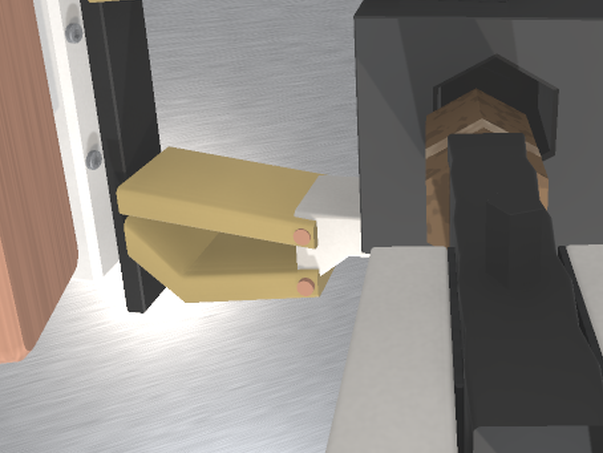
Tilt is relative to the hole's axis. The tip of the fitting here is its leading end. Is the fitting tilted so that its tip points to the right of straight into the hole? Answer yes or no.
no
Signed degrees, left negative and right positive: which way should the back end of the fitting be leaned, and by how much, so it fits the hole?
-3°
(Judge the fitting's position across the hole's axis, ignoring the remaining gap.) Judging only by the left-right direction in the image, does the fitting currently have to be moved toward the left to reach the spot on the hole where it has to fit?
No
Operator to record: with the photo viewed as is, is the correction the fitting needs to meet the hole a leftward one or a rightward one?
Rightward
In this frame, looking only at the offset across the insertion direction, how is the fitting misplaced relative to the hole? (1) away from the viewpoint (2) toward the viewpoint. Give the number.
1
